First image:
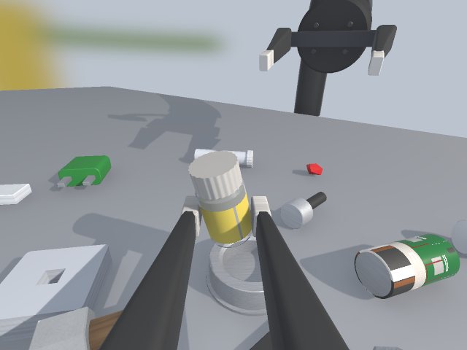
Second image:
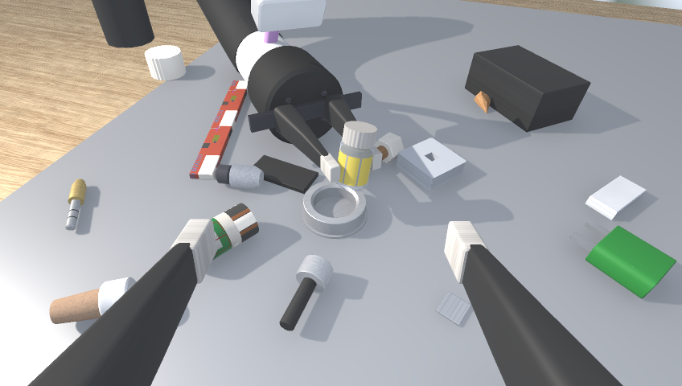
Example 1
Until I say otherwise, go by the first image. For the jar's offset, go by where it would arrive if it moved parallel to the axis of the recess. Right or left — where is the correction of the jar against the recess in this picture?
Right
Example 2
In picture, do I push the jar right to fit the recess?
Yes
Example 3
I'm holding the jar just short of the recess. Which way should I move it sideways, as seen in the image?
Right.
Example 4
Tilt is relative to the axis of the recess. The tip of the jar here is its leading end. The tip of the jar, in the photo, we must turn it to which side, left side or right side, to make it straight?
left
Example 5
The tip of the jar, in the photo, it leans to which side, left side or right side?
right
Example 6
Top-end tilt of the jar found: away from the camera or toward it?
The top end is tilted 10.6° toward the camera.
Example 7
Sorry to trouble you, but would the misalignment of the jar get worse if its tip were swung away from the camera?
Yes
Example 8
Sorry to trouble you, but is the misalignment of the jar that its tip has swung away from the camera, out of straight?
Yes
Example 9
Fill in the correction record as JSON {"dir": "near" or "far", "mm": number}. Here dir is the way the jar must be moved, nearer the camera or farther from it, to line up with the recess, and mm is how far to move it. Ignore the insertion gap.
{"dir": "near", "mm": 2}
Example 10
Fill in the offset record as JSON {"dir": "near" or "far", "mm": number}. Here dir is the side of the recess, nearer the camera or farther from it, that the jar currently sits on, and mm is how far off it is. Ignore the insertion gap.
{"dir": "far", "mm": 2}
